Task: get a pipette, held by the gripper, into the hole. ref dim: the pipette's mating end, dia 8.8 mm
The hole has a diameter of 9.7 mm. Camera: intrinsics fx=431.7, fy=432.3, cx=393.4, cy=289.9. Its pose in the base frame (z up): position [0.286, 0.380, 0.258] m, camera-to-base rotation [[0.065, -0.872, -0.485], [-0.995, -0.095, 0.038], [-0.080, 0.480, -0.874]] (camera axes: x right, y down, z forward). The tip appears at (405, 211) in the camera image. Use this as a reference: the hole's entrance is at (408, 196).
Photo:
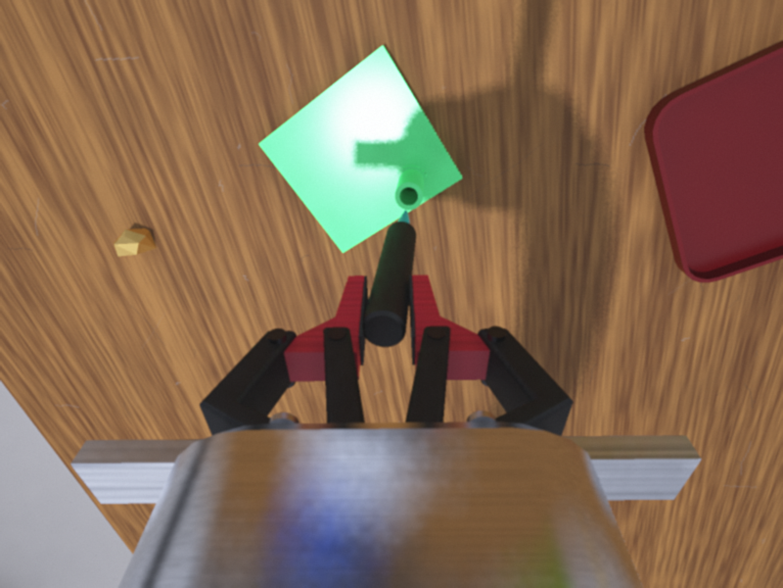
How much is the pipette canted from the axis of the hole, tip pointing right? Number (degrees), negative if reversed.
0
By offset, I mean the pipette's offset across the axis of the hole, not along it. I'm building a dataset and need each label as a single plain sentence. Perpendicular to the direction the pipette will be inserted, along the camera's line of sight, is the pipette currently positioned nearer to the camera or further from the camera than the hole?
It is positioned nearer to the camera.
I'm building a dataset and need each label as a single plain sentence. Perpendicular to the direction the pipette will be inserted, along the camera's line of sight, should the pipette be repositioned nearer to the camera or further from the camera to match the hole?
It should be repositioned further from the camera.
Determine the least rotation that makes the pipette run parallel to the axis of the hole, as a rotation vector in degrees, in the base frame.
[0, 1, 0]
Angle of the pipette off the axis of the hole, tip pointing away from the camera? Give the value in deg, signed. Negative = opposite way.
-1
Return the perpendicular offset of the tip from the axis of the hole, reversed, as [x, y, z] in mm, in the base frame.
[-1.0, -0.1, 0.0]
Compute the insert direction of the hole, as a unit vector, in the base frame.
[0.00, 0.00, -1.00]
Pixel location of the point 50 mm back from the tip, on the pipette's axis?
(397, 258)
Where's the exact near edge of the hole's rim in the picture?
(410, 187)
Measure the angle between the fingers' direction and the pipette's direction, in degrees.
8°
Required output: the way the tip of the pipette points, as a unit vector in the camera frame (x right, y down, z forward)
[0.09, -0.49, 0.86]
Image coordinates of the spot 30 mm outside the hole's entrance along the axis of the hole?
(405, 215)
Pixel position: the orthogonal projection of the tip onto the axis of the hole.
(405, 214)
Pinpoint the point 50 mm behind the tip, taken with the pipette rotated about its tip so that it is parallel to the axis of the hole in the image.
(398, 256)
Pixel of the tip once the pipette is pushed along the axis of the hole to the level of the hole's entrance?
(408, 194)
